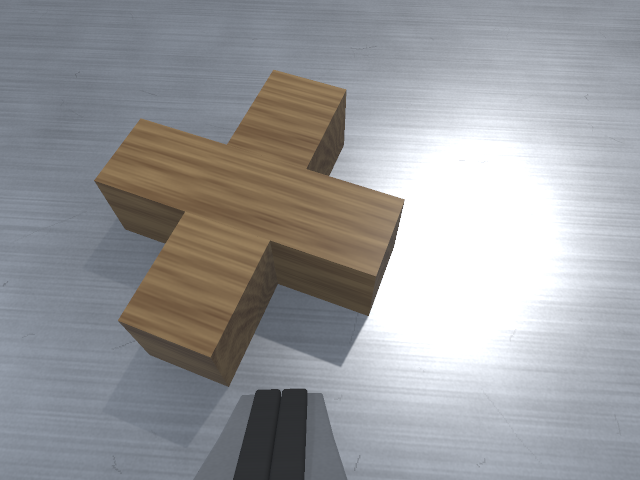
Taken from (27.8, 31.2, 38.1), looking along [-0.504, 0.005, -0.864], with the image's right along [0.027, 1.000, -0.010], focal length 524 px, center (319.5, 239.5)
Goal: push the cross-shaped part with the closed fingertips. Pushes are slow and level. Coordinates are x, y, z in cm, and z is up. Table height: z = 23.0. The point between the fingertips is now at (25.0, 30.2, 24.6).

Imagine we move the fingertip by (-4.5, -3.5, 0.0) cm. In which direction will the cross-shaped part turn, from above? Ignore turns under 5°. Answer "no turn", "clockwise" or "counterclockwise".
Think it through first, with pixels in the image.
The push goes from (282, 420) to (164, 265).
In the image, it goes mostly up.
The center of mass is at (252, 215).
The push's line passes left of the center of mass.
Pushing up, left of the center of mass, turns it clockwise.
Answer: clockwise

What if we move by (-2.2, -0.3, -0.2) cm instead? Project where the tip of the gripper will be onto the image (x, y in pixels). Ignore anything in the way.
(272, 337)
